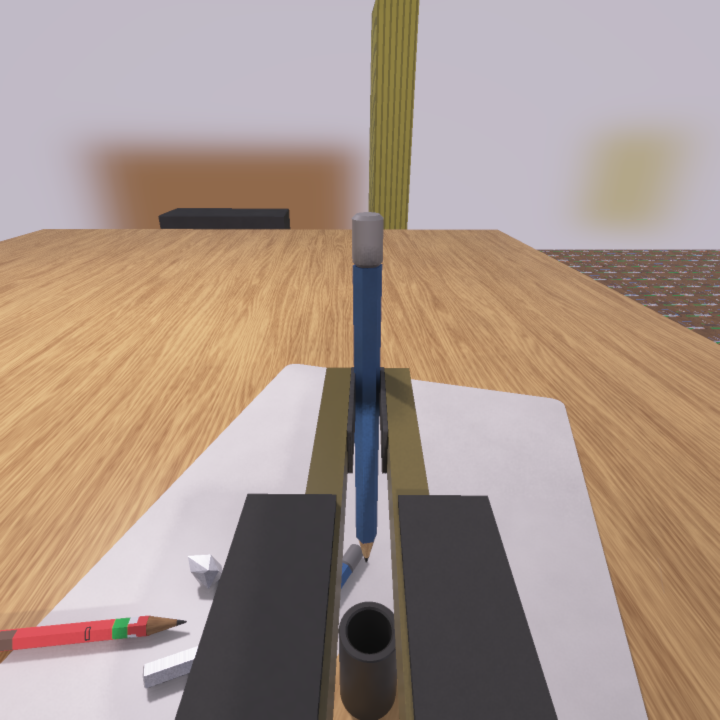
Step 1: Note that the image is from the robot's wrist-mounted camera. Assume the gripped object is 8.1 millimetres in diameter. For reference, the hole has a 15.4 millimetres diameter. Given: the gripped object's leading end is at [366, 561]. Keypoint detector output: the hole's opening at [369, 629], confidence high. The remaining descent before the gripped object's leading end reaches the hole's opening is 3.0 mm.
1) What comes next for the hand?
Shift the gripped object 0.0249 m to the near side. Then guide it straight in.
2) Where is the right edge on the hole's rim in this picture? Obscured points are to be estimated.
[391, 630]
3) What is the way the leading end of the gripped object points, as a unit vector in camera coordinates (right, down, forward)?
[0.00, 0.89, 0.46]
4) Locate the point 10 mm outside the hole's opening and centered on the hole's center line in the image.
[370, 610]
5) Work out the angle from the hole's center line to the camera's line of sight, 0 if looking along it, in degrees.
33°
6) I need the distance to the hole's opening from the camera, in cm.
17.7 cm
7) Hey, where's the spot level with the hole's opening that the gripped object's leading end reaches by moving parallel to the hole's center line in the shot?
[366, 566]
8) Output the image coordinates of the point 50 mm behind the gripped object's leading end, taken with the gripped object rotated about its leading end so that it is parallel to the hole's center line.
[368, 459]
